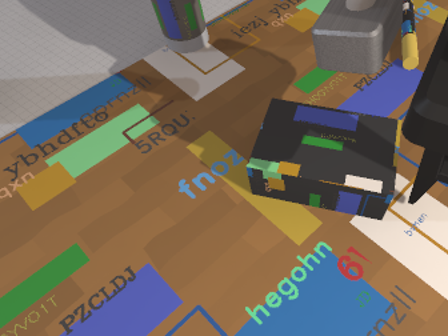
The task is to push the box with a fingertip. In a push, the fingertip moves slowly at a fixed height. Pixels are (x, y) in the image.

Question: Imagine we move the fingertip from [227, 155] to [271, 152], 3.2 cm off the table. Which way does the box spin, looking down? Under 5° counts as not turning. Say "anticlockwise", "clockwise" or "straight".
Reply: straight
